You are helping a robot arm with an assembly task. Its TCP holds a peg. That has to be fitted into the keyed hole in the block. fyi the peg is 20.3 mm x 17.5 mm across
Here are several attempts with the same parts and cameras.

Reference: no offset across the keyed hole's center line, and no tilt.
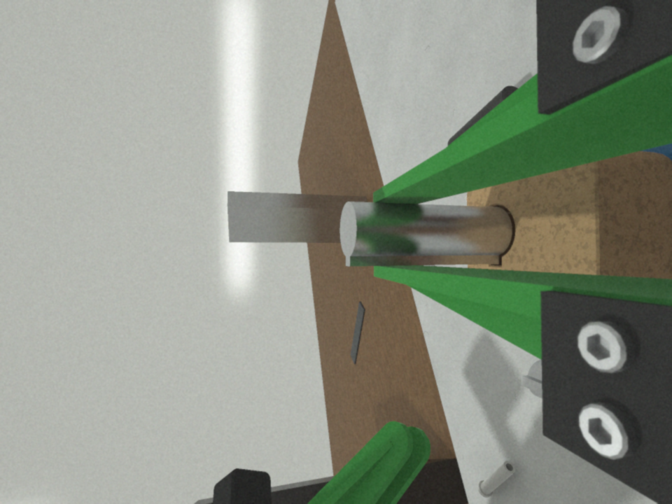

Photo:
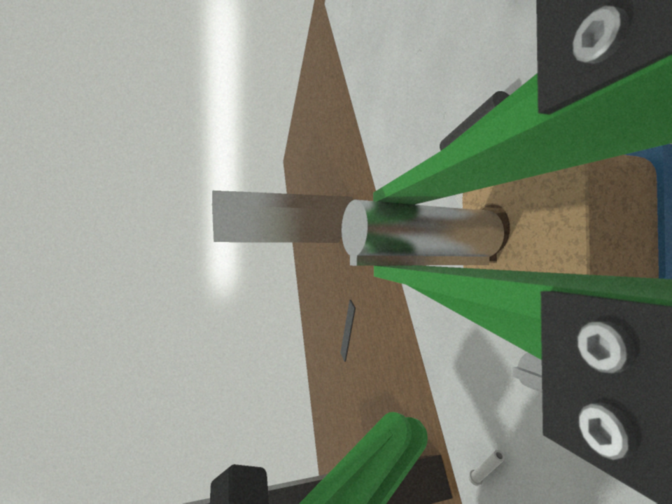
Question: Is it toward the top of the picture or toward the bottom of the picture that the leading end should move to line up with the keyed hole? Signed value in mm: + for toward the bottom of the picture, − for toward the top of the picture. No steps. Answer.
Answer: -1.8
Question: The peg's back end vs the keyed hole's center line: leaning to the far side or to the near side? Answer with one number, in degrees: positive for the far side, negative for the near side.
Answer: -6.2
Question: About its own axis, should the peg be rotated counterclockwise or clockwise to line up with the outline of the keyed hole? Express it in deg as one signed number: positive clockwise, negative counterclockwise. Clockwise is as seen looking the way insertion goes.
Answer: 0.0
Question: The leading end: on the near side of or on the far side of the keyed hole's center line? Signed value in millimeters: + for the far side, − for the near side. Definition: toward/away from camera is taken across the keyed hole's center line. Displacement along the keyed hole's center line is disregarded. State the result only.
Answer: -0.8
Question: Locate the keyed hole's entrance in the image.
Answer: (489, 229)

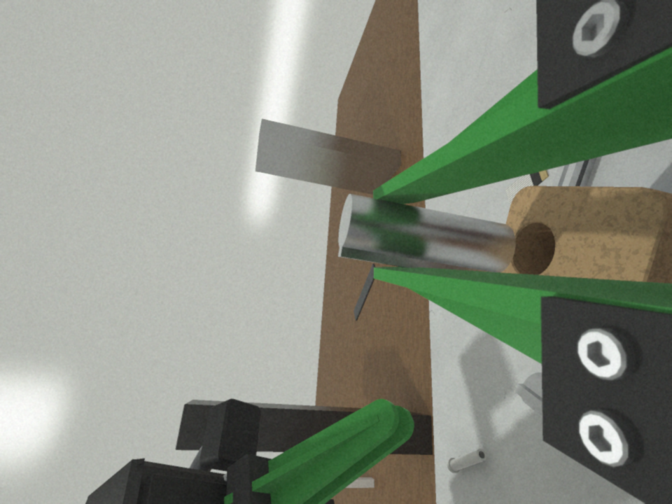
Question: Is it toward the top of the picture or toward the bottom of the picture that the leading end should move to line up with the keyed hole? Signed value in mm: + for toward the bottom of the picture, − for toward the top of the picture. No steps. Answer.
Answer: -1.7
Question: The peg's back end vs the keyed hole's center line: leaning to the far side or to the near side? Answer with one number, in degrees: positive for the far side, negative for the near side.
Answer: 4.0
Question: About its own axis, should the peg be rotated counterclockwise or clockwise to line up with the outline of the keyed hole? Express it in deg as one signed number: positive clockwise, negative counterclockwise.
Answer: 11.4
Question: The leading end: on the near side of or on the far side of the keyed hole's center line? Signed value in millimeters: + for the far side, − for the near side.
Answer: 3.4
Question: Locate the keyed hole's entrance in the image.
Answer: (531, 249)
